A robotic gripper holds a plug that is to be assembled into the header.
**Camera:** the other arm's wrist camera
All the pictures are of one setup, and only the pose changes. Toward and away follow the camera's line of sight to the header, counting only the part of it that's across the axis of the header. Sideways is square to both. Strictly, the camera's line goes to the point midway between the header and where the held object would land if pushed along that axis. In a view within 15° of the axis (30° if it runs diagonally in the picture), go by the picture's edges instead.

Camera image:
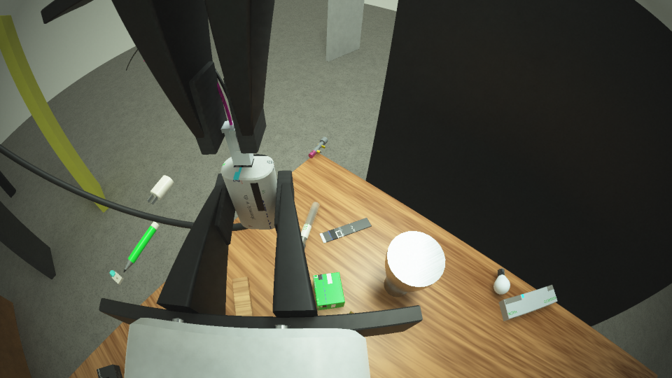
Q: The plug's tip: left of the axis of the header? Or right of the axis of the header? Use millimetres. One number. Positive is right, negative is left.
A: 0
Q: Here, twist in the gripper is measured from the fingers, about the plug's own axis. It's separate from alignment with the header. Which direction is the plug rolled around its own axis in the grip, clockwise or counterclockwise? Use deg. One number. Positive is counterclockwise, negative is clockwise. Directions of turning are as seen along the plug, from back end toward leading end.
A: 0
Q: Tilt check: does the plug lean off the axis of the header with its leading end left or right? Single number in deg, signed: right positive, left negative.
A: +1
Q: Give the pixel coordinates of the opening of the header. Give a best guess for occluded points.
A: x=243, y=162
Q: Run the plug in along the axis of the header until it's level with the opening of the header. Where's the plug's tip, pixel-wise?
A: x=244, y=162
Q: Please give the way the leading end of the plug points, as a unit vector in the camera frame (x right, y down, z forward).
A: [-0.03, 0.67, 0.74]

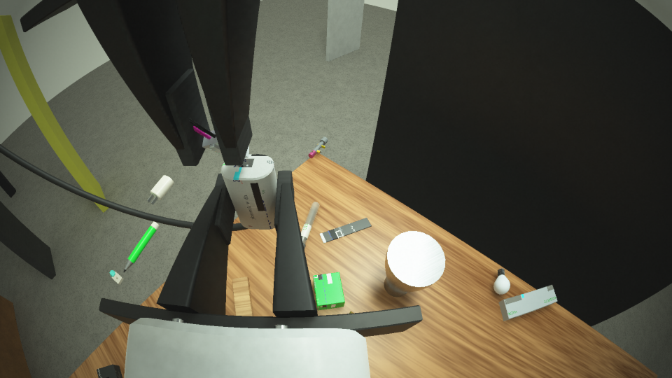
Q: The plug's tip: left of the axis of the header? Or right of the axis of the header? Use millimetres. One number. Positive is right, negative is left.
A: 0
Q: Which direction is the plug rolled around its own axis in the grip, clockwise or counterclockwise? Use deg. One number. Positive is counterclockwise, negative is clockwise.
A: +5
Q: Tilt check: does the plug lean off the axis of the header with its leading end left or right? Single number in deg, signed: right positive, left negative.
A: +28
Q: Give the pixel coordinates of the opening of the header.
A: x=243, y=162
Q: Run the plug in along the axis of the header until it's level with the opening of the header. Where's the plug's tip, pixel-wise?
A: x=243, y=162
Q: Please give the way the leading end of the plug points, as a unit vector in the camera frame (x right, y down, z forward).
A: [0.26, 0.20, 0.95]

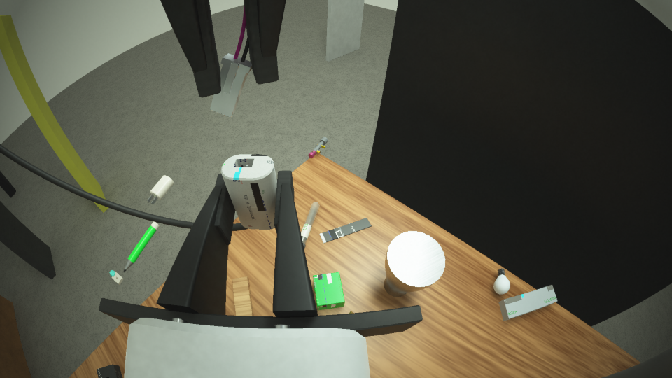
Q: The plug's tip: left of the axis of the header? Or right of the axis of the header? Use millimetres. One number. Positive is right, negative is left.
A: -3
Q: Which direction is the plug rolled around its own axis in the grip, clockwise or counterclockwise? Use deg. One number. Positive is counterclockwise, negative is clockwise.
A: -22
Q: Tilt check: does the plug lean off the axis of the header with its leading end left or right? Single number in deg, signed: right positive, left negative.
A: -26
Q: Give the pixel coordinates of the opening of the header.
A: x=243, y=162
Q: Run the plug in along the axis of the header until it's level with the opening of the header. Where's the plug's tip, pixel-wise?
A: x=239, y=171
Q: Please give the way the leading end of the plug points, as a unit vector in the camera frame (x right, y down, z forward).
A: [-0.47, 0.67, 0.58]

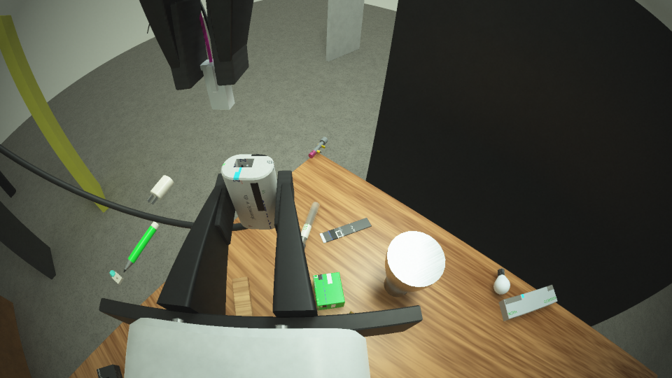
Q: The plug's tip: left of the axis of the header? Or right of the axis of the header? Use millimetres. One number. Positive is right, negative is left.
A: -3
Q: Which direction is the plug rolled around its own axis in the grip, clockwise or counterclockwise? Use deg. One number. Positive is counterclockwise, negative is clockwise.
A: -8
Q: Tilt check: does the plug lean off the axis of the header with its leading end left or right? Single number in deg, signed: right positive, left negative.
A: 0
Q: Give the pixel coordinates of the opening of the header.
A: x=243, y=162
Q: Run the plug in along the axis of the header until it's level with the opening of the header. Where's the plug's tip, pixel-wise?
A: x=235, y=154
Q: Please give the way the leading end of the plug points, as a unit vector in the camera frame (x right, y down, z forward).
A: [-0.04, 0.66, 0.75]

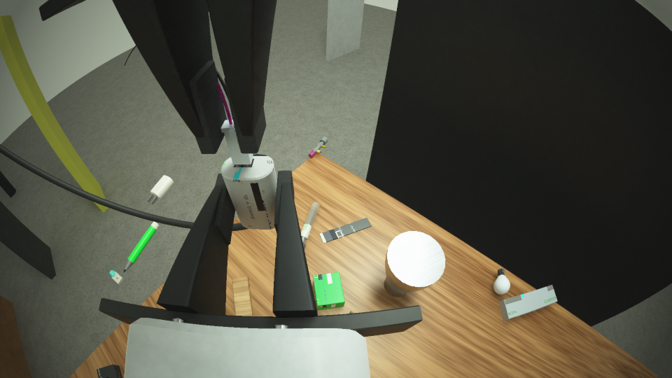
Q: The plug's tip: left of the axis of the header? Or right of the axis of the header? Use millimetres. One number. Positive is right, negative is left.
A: 0
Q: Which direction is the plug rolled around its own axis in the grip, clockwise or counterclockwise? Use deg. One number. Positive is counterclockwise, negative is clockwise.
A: 0
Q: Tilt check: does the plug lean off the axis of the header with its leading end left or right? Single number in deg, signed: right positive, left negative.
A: 0
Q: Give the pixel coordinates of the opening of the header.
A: x=243, y=162
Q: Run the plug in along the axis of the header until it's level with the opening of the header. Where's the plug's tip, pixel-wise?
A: x=243, y=162
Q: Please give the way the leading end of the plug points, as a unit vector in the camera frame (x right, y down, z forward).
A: [-0.04, 0.66, 0.75]

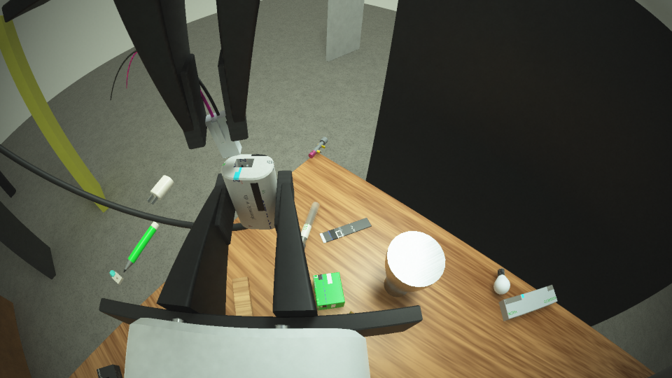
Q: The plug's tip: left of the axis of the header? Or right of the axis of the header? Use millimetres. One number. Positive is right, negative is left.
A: -4
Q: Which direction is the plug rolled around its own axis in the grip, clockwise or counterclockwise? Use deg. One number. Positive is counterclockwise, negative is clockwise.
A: -11
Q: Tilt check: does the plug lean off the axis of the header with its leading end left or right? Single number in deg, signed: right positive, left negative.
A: +8
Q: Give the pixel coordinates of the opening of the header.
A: x=243, y=162
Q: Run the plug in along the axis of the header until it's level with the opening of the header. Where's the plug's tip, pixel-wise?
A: x=235, y=161
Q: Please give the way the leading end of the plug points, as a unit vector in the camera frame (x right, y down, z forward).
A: [0.11, 0.66, 0.74]
